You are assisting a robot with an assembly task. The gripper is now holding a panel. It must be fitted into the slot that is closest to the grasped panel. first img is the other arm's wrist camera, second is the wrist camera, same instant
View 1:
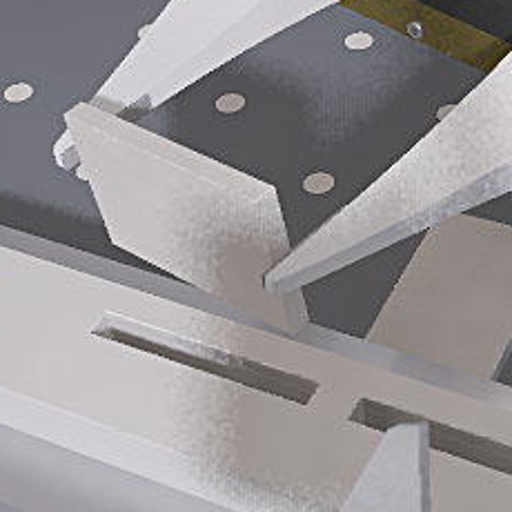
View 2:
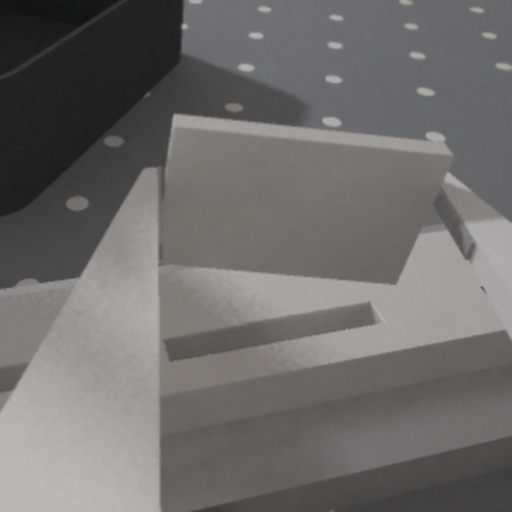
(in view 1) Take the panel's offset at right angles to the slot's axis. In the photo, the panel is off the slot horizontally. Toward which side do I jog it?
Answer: The left side

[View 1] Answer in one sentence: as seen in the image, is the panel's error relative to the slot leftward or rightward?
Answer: Its error is rightward.

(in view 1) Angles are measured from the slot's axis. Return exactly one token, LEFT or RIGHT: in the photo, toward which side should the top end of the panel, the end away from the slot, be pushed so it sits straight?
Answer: RIGHT

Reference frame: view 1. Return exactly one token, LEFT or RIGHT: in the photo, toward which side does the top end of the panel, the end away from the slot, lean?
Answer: LEFT

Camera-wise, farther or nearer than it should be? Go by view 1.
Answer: Nearer

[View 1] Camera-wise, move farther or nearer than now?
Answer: Farther

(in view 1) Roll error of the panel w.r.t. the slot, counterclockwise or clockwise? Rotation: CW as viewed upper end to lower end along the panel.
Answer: Clockwise

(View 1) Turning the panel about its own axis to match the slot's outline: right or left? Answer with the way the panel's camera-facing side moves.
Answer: Right

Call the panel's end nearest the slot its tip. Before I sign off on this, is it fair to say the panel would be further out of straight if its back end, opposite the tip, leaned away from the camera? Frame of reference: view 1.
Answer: Yes

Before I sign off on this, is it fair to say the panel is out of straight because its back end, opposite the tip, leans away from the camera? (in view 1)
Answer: Yes

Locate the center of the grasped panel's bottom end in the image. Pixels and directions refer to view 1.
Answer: [207, 280]

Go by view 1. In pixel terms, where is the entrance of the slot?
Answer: [202, 356]

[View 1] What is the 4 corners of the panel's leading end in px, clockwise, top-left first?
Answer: [113, 243], [129, 230], [309, 320], [292, 336]

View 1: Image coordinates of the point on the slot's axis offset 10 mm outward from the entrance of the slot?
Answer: [194, 326]

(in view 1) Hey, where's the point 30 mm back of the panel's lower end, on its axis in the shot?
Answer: [171, 171]

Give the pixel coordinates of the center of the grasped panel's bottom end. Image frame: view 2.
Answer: [274, 266]

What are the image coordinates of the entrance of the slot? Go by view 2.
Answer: [276, 330]

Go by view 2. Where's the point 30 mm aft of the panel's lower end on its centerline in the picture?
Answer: [306, 158]

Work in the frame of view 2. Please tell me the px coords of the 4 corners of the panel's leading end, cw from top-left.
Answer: [152, 248], [388, 269], [395, 285], [152, 263]

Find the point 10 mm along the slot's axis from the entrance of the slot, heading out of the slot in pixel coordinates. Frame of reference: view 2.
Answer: [281, 302]

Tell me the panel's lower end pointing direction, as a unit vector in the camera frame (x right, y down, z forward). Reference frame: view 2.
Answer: [-0.12, 0.83, 0.55]

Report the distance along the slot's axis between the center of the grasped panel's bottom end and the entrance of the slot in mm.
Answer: 24.9 mm

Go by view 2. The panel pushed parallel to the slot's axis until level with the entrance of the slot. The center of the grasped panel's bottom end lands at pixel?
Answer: [260, 338]

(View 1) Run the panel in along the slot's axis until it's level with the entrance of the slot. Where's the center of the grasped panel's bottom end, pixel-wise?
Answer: [224, 357]

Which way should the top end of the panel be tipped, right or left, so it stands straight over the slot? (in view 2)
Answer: It should be tipped left.
